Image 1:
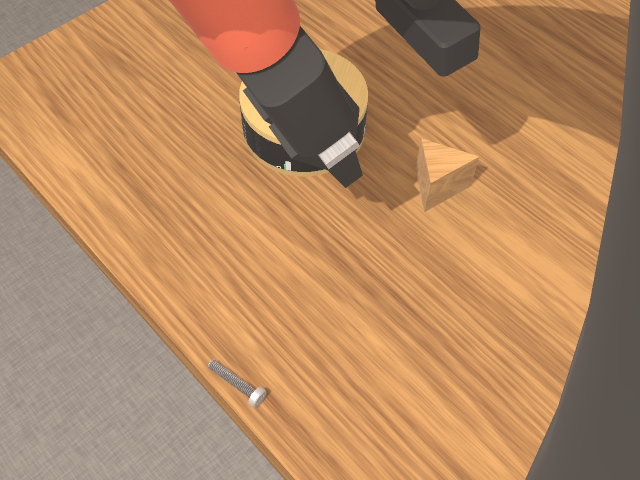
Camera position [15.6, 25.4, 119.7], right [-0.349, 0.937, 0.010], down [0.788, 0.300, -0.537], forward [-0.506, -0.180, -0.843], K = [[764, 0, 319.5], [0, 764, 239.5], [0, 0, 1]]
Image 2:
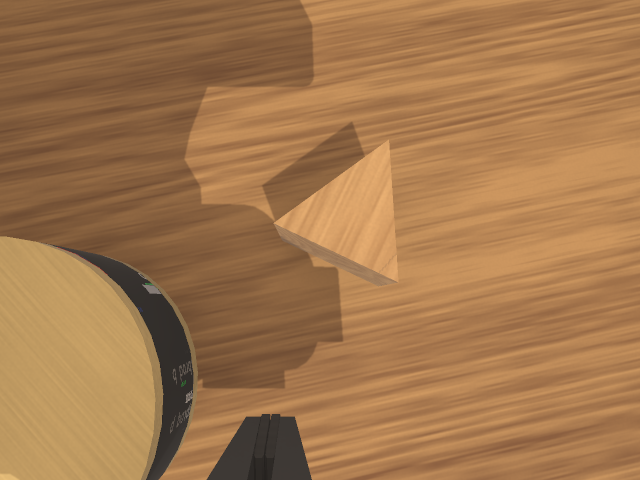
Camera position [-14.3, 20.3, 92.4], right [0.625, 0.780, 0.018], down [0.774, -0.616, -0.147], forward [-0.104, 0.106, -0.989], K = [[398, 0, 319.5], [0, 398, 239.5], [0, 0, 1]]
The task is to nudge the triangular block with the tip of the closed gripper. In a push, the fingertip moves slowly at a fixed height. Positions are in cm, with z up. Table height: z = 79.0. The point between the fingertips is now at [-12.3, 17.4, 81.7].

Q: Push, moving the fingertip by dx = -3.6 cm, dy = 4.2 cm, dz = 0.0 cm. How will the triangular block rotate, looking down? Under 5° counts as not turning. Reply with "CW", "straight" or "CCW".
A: CW

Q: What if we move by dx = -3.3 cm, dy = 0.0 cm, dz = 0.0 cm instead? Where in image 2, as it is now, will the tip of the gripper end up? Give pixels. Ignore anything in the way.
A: [193, 330]

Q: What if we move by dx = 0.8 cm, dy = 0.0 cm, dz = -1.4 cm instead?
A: [294, 443]

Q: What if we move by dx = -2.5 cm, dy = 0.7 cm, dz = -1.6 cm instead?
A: [242, 333]

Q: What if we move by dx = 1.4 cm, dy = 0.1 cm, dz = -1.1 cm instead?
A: [308, 460]
